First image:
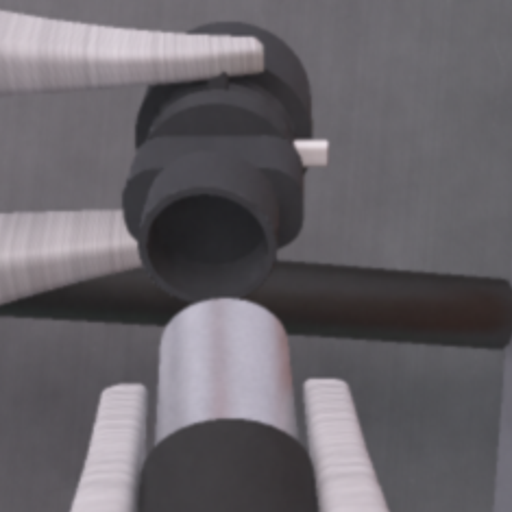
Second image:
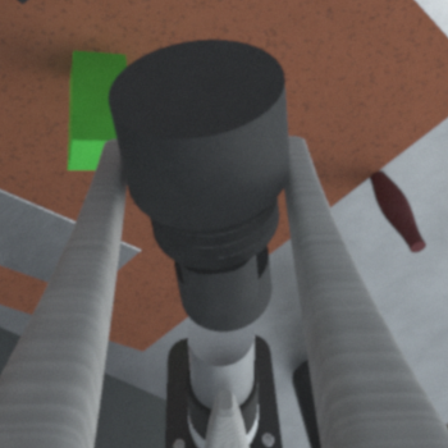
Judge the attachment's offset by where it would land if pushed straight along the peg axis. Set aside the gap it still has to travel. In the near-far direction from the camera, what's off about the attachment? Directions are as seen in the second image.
It's too near the camera.
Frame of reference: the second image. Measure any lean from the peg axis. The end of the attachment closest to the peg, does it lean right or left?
It leans right.
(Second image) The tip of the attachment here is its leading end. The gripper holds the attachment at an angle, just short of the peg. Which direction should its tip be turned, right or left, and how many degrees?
Left, 5 degrees
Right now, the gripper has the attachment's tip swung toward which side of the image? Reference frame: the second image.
Right
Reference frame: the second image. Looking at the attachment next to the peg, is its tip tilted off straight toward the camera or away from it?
Its tip is tilted off toward the camera.
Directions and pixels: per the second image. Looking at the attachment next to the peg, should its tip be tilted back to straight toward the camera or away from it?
Its tip should be tilted back away from the camera.
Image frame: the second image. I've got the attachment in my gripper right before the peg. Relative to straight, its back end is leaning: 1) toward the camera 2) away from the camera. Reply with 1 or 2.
2
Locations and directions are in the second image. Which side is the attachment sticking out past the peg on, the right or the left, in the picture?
right
